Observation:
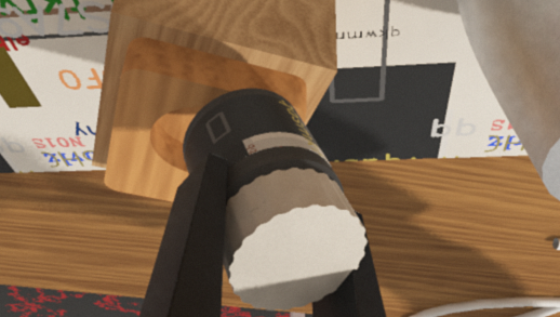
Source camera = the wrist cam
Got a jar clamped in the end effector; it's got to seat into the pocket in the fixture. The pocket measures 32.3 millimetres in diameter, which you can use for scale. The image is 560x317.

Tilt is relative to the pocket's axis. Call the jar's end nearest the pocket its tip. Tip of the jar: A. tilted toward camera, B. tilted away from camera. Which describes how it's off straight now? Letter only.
B

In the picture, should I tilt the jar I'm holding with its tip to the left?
No

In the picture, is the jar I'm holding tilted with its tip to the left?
Yes

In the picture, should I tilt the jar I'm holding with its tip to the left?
No

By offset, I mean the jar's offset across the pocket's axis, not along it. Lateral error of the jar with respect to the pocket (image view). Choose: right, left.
Right

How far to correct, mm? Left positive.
9.0 mm

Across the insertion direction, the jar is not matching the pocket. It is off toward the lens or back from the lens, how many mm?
Toward the lens, 15.4 mm.

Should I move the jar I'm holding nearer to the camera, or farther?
I should move it farther.

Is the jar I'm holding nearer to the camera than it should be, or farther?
It's nearer than it should be.
